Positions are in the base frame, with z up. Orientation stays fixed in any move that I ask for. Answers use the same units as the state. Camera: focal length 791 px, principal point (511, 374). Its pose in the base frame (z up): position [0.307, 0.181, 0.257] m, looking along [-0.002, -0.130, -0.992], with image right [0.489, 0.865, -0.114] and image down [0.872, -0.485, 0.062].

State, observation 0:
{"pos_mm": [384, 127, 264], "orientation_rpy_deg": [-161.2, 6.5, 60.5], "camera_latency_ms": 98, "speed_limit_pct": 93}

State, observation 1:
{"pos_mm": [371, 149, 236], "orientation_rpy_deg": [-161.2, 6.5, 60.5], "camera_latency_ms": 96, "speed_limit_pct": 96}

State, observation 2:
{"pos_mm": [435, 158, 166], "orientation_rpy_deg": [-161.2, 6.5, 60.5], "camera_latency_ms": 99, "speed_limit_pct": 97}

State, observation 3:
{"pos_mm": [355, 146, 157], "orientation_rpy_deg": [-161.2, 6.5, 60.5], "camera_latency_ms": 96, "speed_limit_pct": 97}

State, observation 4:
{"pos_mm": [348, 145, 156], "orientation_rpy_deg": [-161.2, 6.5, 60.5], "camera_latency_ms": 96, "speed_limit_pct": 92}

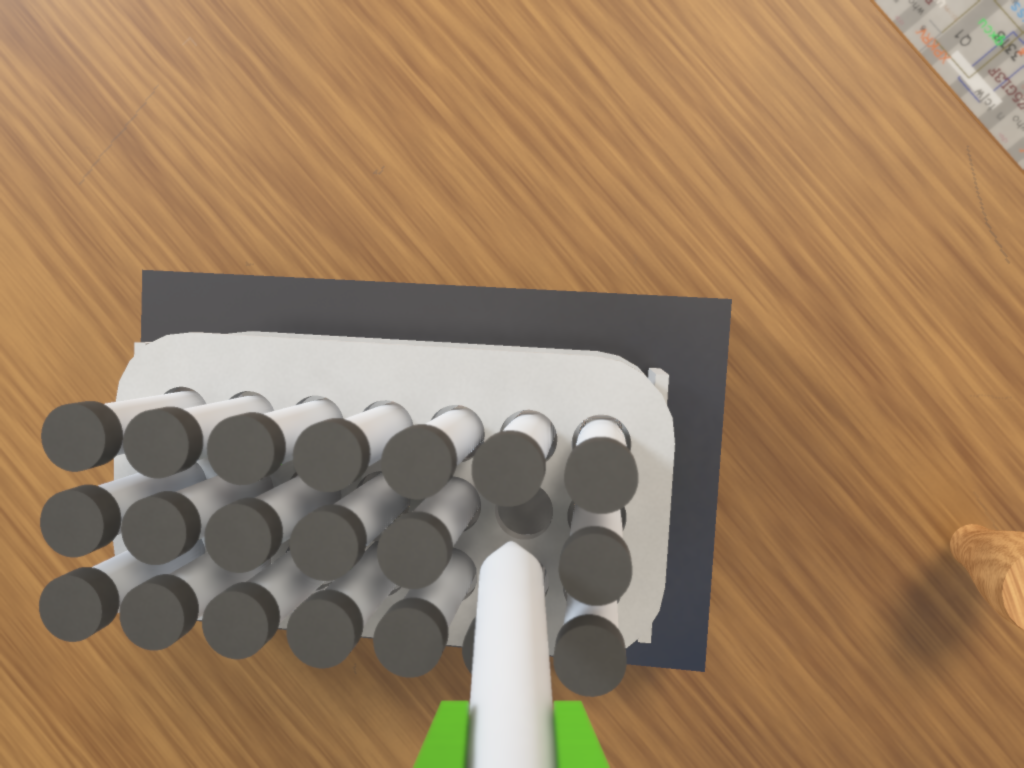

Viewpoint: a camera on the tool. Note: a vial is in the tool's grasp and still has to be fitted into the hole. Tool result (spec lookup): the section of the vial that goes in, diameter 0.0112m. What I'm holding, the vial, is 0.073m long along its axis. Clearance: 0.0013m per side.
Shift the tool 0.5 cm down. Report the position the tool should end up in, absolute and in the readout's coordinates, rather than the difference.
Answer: [348, 145, 151]
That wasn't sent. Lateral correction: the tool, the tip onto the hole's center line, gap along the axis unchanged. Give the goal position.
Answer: [349, 143, 156]
